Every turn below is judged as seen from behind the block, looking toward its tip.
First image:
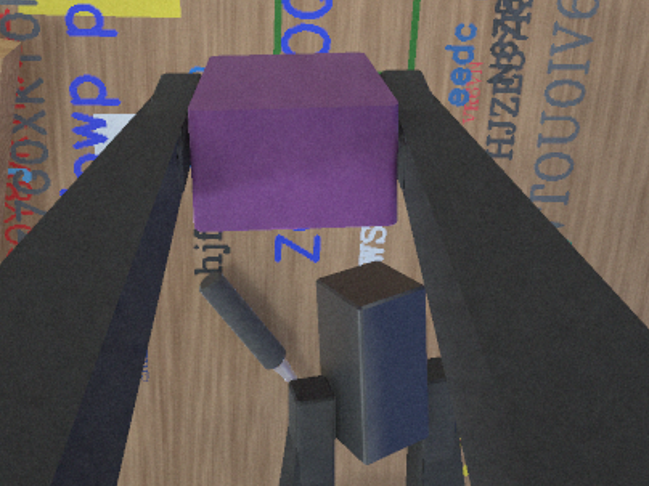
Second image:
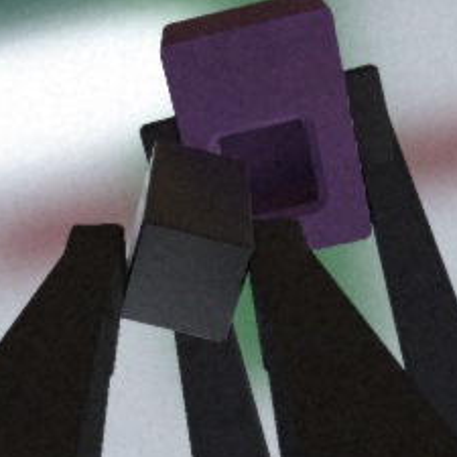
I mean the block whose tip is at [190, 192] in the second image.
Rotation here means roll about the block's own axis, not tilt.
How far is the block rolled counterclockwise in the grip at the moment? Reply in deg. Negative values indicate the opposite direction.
-16.5
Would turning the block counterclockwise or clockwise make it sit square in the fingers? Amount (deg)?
Counterclockwise, 16.5 degrees
